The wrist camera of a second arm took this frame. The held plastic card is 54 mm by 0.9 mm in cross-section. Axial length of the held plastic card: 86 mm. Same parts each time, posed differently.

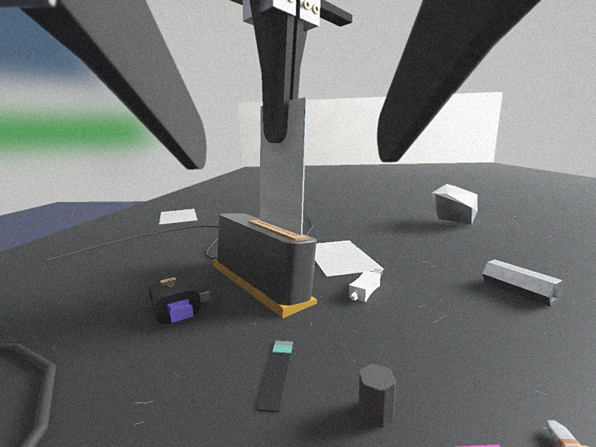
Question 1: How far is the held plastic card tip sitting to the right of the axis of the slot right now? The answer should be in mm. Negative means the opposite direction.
2.5
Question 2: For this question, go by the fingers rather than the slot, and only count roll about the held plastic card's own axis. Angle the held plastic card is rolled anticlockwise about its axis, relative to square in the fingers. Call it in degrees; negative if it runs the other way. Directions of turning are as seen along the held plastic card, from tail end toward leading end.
-7
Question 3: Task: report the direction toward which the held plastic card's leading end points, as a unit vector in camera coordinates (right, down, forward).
[-0.03, 0.98, 0.21]

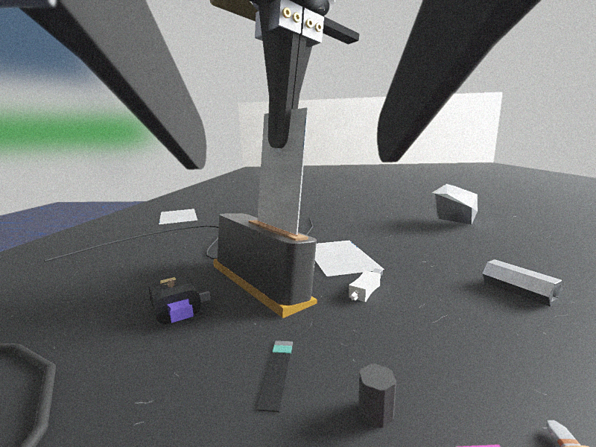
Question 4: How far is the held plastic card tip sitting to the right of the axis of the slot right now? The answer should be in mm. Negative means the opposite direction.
0.0
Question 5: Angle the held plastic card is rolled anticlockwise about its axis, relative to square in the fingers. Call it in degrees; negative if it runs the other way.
0
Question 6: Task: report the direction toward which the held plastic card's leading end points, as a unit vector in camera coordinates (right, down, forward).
[-0.08, 0.98, 0.17]

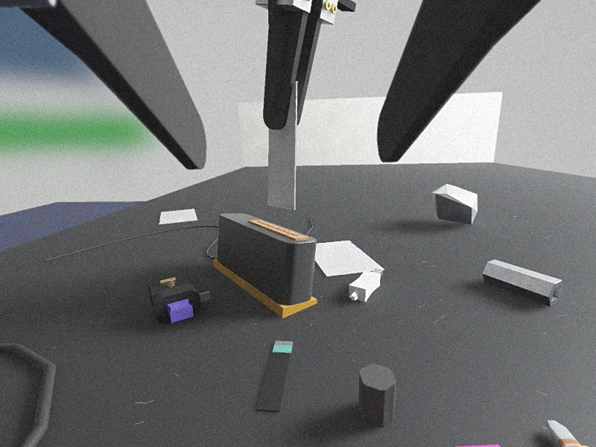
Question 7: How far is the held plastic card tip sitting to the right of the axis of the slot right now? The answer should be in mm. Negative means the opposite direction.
2.3
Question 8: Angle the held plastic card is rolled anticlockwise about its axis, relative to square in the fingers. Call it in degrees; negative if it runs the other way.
-28
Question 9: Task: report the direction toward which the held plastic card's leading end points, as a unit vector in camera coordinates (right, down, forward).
[-0.02, 1.00, 0.10]

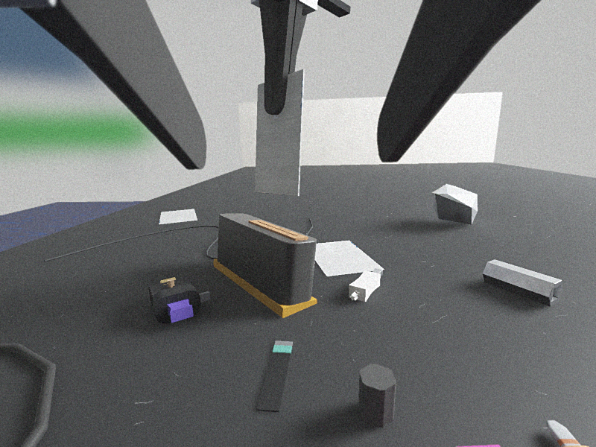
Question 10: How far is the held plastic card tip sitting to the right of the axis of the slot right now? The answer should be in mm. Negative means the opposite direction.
-2.3
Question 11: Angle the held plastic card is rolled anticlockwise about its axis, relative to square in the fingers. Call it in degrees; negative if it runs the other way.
0
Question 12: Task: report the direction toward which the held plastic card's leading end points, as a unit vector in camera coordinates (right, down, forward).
[-0.04, 0.99, 0.12]

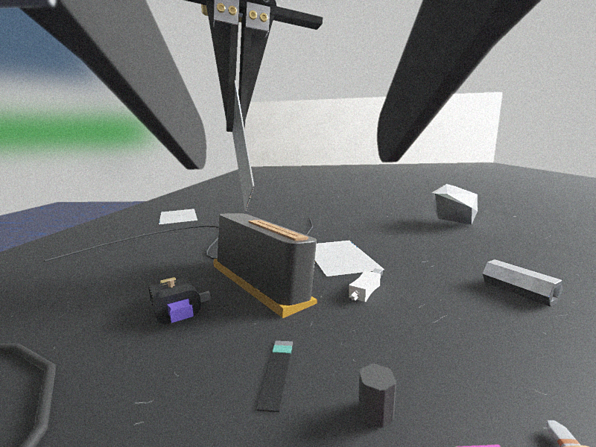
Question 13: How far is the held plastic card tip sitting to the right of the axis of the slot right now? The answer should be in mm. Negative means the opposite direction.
-21.6
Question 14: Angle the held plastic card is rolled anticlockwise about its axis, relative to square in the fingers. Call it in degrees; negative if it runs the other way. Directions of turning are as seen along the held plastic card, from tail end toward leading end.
-2
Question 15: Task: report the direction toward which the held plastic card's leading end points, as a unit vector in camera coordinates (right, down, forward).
[0.19, 0.95, -0.24]
